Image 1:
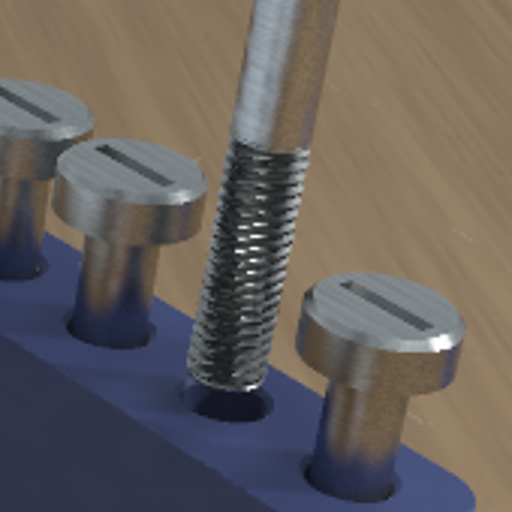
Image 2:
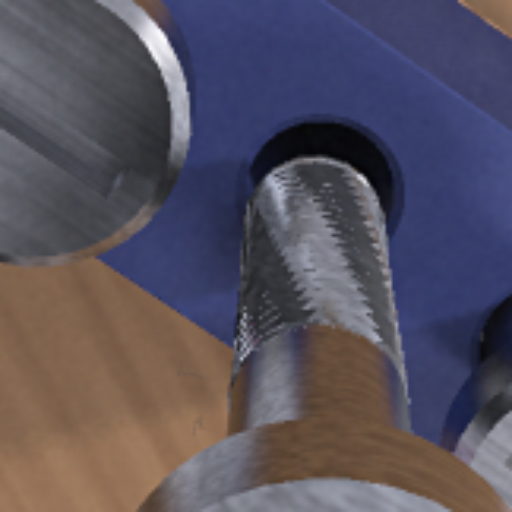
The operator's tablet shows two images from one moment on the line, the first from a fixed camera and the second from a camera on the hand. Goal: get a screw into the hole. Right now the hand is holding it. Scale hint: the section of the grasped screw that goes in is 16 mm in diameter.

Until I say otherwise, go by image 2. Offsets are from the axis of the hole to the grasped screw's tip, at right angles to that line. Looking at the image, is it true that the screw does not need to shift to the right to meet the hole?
No

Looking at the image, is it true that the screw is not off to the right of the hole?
Yes

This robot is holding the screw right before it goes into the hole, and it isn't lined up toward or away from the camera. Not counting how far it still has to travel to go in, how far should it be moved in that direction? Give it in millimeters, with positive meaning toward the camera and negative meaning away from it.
+1.1 mm
